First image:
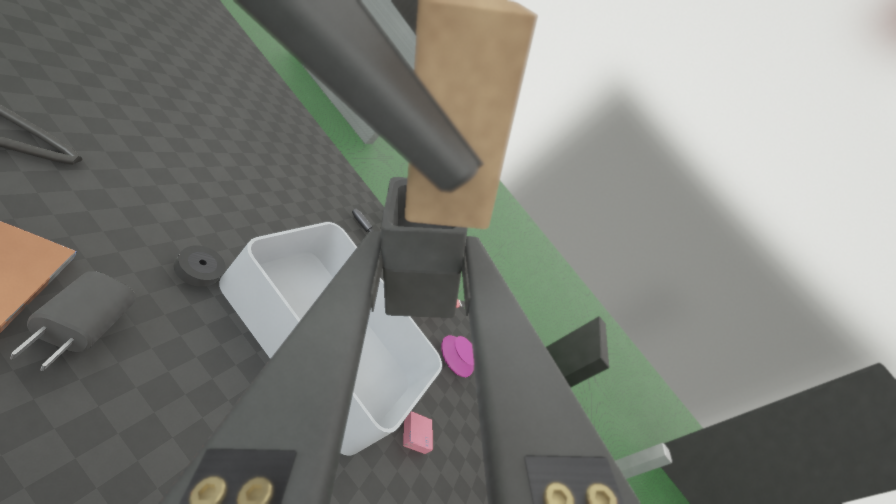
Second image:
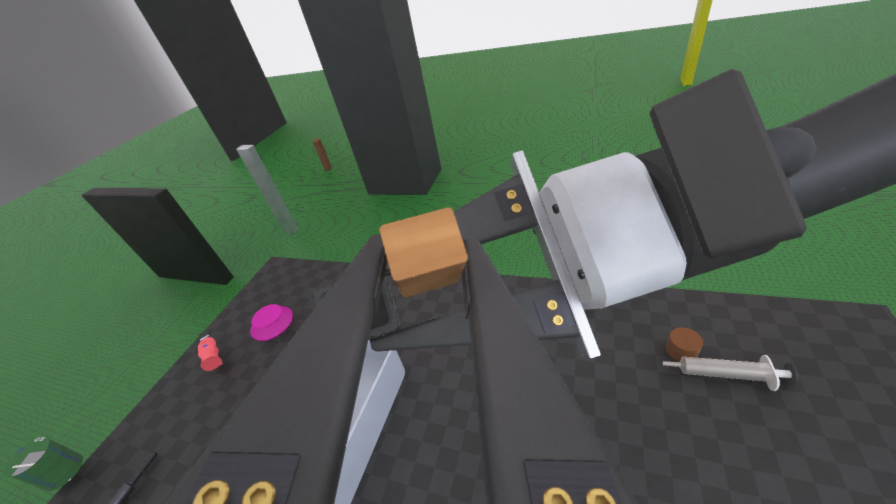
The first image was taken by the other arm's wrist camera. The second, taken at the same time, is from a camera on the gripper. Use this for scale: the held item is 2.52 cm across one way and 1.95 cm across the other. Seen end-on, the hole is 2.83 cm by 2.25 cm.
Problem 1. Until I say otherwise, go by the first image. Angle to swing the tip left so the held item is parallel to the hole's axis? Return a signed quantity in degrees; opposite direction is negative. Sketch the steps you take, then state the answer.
Tip at (447, 197)
30 mm back along its center line: (465, 69)
If it were straight, that would be at (459, 70)
The difference has a component of 6.6 px right
At about 4.94 px/mm, that's 6.6 / 4.94 = 1.3 mm
Its tail end leans asin(1.3 / 30) = 2° that way, so its tip points left
Answer: -2
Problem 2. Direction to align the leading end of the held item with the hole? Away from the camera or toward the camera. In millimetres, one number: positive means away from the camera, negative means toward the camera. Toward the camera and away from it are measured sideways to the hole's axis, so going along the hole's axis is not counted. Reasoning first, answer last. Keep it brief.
Tip at (447, 197), hole at (425, 202)
Gap along the axis ≈ 25.2 mm
Pushed straight in, it lands at (440, 269)
Its miss has a component of 65.6 px toward the camera
Scale that way ≈ 1.83 px/mm
Offset = 65.6 / 1.83 = 35.8 mm
Answer: 35.8
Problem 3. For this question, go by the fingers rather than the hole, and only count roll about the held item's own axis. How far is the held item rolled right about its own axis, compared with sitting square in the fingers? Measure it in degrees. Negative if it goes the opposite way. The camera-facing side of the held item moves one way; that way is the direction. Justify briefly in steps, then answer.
Across its tip, its midline runs from (409, 193) to (485, 201)
Square in the fingers, that would run from (412, 187) to (484, 207)
So it's rolled about 19° right
Answer: 19
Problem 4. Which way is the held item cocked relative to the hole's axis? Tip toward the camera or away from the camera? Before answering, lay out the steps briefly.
If it were straight, the held item would be seen about 58° from end-on
It's seen about 60° from end-on
Its tail end leans 60 - 58 = 2° away from the camera, so its tip points toward the camera
Answer: Toward
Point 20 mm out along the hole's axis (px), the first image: (428, 151)
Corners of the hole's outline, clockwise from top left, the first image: (398, 180), (454, 184), (457, 226), (391, 223)
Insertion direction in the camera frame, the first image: [-0.07, 0.75, 0.65]
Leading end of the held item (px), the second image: (425, 268)
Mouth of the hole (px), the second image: (356, 309)
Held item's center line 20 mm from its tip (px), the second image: (424, 258)
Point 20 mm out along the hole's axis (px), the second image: (349, 306)
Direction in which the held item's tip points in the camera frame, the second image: [-0.03, 0.24, 0.97]
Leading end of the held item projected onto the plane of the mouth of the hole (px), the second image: (423, 277)
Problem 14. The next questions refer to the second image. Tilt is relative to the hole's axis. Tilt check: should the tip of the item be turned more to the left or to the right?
left
